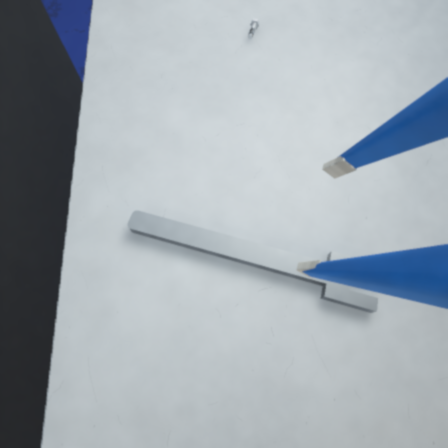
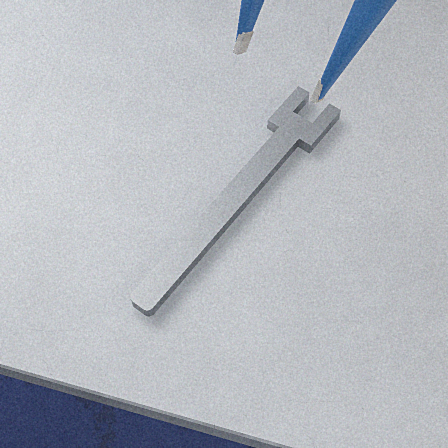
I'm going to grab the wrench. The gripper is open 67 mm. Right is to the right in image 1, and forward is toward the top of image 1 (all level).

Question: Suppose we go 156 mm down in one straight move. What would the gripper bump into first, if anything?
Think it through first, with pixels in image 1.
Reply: Path of the gripper's tip: (317, 217) to (275, 275)
Height above the table: 143 mm to -13 mm
After 141 mm, a finger hits the table at (273, 305).
Answer: The table
